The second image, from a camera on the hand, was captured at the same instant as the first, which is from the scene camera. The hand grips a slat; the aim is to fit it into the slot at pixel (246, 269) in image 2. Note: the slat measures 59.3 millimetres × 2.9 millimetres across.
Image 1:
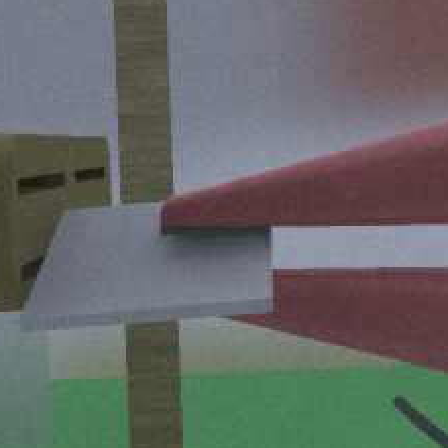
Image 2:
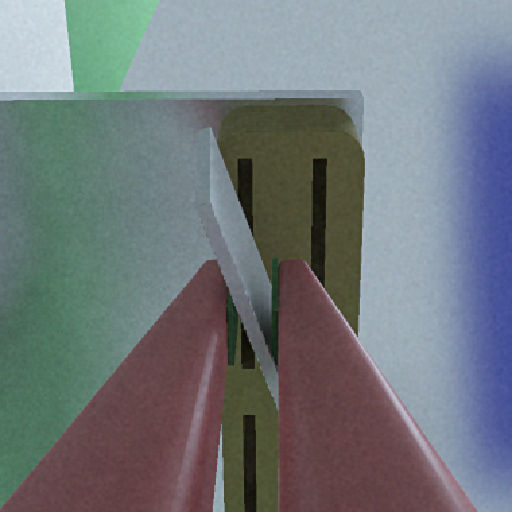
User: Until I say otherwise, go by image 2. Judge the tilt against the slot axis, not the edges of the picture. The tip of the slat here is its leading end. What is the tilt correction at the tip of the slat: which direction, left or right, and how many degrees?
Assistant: Right, 3°
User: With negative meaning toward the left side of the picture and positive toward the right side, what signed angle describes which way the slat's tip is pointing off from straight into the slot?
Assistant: -3°
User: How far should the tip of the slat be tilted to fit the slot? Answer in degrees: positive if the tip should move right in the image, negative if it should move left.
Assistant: +3°
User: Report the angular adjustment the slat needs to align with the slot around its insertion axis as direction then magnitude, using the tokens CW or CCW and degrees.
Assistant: CW 19
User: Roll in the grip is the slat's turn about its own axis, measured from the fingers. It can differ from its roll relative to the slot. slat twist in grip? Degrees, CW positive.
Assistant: -19°
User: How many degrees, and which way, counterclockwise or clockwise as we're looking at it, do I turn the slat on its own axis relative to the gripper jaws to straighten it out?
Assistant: 19 degrees clockwise
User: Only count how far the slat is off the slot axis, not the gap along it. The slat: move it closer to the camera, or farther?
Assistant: Farther
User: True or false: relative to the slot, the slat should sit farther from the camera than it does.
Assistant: True
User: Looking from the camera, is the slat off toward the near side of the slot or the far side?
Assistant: Near side
